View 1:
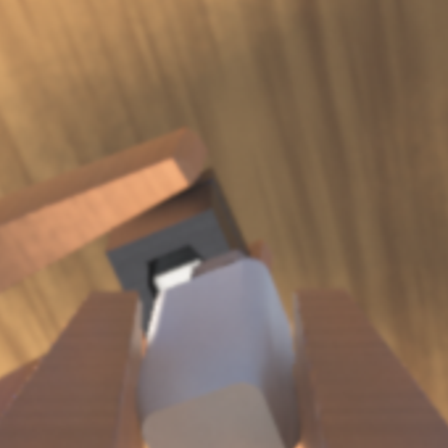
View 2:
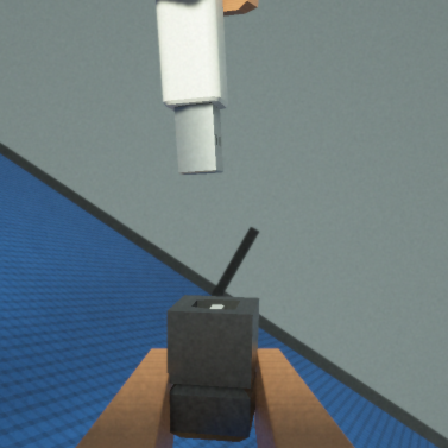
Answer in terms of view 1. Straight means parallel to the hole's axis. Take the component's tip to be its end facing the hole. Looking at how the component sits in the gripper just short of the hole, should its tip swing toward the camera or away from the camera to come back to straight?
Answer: Its tip should swing 4° toward the camera.

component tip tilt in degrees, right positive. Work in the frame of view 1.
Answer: 2

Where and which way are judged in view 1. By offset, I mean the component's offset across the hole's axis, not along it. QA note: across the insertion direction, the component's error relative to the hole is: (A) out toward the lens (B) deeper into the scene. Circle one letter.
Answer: A

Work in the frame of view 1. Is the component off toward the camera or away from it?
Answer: toward

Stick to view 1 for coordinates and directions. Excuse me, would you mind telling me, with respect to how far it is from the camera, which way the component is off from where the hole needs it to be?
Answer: Too near the camera

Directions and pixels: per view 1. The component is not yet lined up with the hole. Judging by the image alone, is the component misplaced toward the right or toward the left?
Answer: Toward the right

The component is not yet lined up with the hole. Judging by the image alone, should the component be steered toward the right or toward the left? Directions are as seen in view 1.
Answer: Toward the left
